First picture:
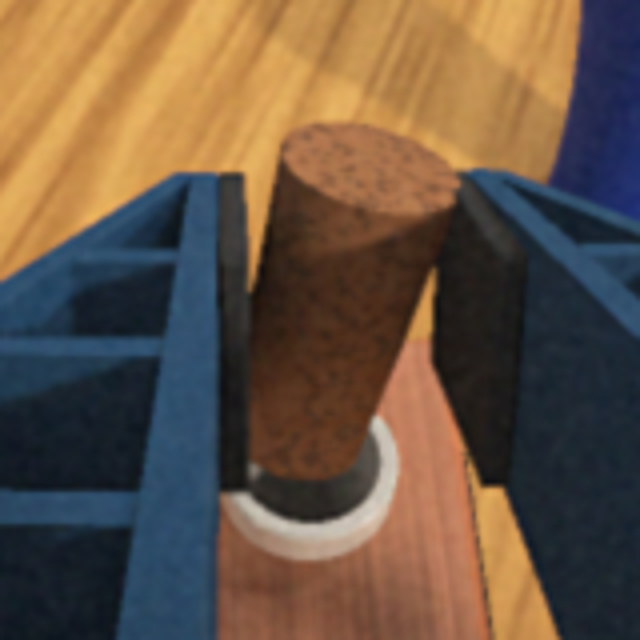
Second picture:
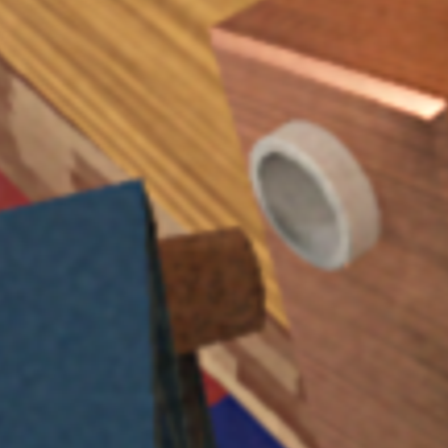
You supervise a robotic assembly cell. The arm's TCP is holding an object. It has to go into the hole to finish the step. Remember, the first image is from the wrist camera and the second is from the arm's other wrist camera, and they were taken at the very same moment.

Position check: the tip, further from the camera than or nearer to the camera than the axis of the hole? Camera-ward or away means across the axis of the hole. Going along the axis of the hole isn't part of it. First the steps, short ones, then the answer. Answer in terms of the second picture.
The second picture: tip at [247, 279], hole at [297, 206]
The first picture: tip at [294, 433], hole at [309, 459]
Let g be the gap along the axis, d the offset away from the second picture's camera, and s the offset downward in the second picture
s ≈ 3.7 mm
In the second picture it looks 9.0 mm out along the axis: 0.89 g + 0.46 d - 0.01 s = 9.0
In the first picture it looks -1.6 mm across the axis (right is positive): -0.73 d - 0.68 s = -1.6
Solving: g = 10.8 mm, d = -1.3 mm
Final answer: Nearer
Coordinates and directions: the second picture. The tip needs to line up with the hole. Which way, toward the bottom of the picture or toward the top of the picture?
Up
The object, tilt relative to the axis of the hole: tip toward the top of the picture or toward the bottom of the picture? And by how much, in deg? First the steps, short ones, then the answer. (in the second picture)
Tip at [247, 279]
10 mm back along its center line: [160, 298]
If it were straight, that would be at [175, 326]
The difference has a component of 32.2 px toward the top of the picture
At about 9.22 px/mm, that's 32.2 / 9.22 = 3.5 mm
Its back end leans asin(3.5 / 10) = 20° that way, so its tip points toward the bottom of the picture
Final answer: 20 degrees down
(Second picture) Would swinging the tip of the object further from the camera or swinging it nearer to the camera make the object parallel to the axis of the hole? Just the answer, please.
Further
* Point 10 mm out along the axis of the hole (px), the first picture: [314, 406]
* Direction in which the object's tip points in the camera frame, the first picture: [-0.17, 0.85, 0.49]
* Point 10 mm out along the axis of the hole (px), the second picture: [231, 249]
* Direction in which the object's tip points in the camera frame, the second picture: [0.98, -0.20, 0.10]
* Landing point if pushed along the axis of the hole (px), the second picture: [320, 230]
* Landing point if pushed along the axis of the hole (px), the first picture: [289, 489]
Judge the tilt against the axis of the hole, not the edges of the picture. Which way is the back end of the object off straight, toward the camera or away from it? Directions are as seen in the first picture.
Away from the camera, by 20°.
